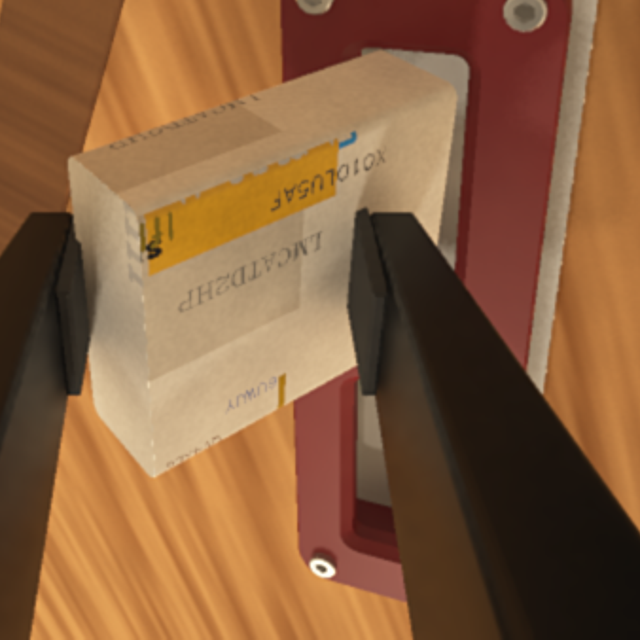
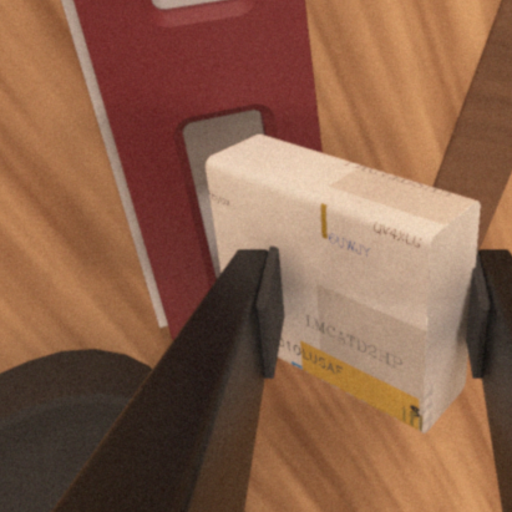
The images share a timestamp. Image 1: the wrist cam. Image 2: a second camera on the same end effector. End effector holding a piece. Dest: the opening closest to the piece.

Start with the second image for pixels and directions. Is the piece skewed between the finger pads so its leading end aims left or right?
left
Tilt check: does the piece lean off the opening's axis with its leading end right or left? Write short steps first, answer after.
Leading end at [246, 237]
30 mm back along its center line: [366, 288]
If it were straight, that would be at [286, 326]
The difference has a component of 91.1 px right
At about 5.84 px/mm, that's 91.1 / 5.84 = 15.6 mm
Its back end leans asin(15.6 / 30) = 31° that way, so its leading end points left
Answer: left
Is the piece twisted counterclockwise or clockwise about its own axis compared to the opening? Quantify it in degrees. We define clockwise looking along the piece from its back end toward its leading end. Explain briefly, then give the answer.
Across its leading end, its midline runs from [235, 144] to [256, 317]
Matched to the opening, that would run from [230, 147] to [260, 314]
So it's rolled about 4° clockwise
Answer: 4° clockwise
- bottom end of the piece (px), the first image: [401, 195]
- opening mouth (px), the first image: [404, 185]
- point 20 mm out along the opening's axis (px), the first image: [370, 259]
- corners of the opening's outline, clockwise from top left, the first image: [352, 51], [467, 62], [450, 304], [351, 287]
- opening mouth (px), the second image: [242, 212]
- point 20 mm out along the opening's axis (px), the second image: [265, 262]
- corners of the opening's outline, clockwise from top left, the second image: [182, 128], [264, 111], [291, 281], [222, 300]
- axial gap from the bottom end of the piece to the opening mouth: 6.5 mm
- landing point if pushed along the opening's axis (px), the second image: [239, 222]
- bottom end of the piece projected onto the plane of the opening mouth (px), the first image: [410, 173]
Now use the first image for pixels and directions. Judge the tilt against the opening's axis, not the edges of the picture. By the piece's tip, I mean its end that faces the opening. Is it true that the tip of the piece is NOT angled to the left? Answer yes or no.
yes
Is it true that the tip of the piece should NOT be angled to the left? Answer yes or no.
no
